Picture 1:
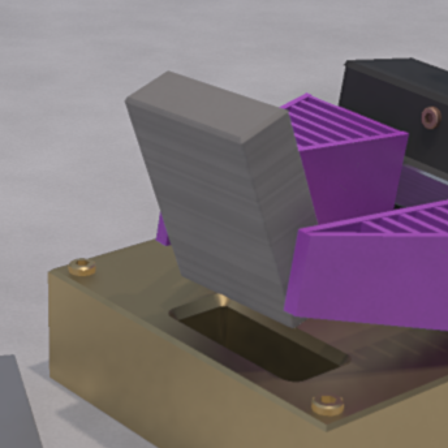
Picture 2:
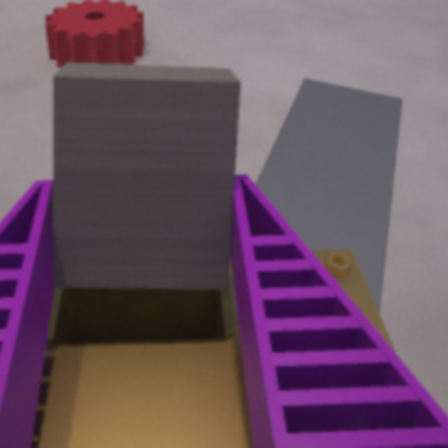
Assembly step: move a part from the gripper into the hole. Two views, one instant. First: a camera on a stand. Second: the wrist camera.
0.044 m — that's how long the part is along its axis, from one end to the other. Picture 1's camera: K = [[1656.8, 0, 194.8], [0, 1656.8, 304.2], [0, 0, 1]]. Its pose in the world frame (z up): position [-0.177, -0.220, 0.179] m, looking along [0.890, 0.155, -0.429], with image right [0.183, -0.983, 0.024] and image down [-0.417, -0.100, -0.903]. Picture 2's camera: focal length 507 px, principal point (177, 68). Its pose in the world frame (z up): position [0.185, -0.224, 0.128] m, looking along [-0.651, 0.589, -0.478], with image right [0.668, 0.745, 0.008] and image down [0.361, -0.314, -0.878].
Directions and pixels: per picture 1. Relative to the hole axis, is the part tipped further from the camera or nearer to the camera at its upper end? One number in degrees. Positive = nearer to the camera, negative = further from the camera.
11
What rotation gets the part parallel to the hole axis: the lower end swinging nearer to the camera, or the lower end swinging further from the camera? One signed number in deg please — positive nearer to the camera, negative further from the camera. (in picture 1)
11
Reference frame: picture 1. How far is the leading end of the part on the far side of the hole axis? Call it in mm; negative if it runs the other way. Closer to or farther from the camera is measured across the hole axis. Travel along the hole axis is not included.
0.4
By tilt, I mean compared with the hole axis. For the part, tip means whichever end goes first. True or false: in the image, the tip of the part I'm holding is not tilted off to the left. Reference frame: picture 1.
True
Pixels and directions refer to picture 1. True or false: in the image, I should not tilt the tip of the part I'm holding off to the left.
False
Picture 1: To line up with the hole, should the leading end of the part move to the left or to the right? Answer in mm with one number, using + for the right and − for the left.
0.4
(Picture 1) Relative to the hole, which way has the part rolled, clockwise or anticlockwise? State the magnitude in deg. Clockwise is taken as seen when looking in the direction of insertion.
0°
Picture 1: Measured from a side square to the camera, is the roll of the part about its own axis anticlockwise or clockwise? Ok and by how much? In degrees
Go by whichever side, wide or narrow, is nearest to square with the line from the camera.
Anticlockwise, 33°
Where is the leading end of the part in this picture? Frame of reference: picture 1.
(257, 288)
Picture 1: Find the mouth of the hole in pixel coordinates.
(257, 335)
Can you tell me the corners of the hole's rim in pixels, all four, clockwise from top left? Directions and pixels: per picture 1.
(174, 312), (225, 296), (344, 359), (293, 378)
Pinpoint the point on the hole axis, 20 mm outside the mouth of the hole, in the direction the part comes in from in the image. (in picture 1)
(261, 245)
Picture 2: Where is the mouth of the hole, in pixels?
(140, 306)
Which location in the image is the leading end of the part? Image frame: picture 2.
(141, 274)
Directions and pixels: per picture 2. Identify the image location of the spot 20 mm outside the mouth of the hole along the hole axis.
(137, 242)
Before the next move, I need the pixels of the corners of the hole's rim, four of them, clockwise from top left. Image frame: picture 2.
(61, 281), (219, 278), (226, 333), (50, 338)
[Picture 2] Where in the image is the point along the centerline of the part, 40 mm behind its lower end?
(147, 90)
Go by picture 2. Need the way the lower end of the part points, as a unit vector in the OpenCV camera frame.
[-0.04, 0.99, 0.17]
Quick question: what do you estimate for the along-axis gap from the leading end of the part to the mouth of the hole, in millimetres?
10.5 mm
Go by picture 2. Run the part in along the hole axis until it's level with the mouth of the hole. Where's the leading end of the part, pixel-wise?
(143, 306)
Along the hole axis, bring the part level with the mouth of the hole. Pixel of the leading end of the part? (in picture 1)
(255, 334)
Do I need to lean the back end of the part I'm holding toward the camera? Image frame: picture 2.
Yes.
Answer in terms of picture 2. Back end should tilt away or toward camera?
toward
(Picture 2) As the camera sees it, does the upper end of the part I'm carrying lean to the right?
Yes
